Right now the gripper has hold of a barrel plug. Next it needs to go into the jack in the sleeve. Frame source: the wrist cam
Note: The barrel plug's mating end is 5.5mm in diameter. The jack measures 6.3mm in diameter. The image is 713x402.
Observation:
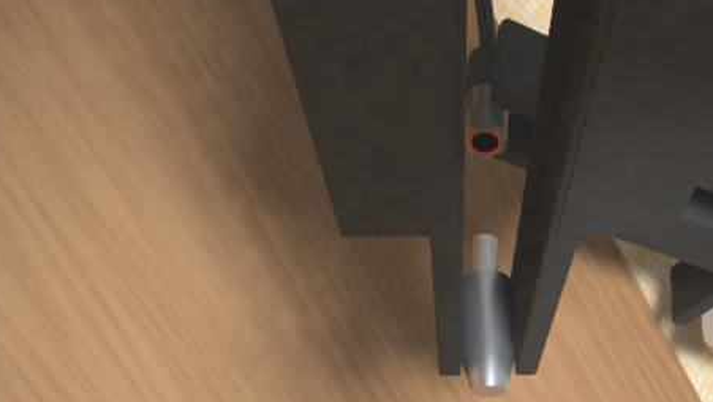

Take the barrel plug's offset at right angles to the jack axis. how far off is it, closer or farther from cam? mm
farther, 2.0 mm
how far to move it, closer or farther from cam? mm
closer, 2.0 mm
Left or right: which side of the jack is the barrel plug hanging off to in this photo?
right
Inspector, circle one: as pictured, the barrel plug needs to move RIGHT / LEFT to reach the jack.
Left
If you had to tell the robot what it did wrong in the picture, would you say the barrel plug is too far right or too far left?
I'd say it's too far right.
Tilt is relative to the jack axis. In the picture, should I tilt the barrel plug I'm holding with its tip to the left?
No
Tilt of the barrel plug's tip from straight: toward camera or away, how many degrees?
Toward, 2°
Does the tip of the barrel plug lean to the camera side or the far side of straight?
It leans to the camera side, by 2°.
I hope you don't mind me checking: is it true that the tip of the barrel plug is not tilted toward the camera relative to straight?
No
